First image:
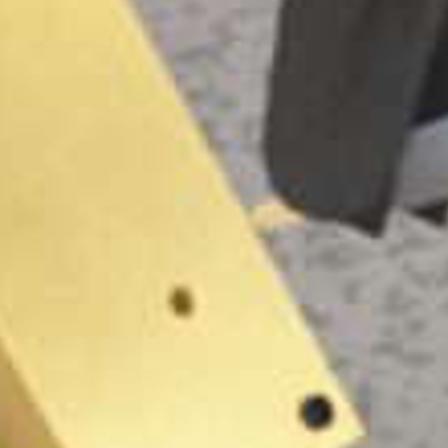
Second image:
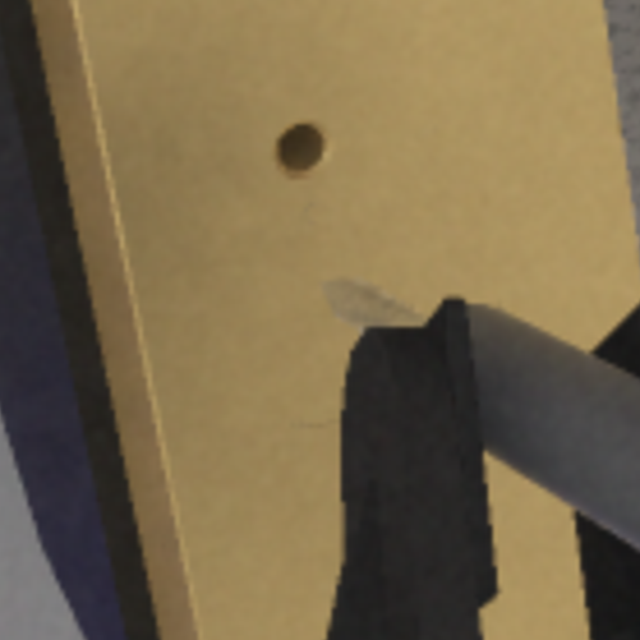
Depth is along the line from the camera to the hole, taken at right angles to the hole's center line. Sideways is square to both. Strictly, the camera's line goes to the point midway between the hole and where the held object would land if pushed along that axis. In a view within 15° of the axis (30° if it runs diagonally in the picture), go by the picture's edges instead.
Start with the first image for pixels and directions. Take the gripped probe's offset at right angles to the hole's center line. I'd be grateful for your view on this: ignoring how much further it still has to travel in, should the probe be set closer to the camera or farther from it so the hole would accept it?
closer

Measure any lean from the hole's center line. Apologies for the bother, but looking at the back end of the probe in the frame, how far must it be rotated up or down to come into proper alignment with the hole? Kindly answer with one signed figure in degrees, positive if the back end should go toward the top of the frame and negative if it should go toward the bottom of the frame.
+8°

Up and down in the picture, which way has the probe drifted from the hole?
Up

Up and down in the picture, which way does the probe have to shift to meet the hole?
Down

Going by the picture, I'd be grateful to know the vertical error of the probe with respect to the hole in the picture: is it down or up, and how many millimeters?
Up, 4 mm

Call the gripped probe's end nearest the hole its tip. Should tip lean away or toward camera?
toward

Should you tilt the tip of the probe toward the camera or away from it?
toward

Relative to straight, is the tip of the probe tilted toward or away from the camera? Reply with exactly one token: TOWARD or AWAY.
AWAY
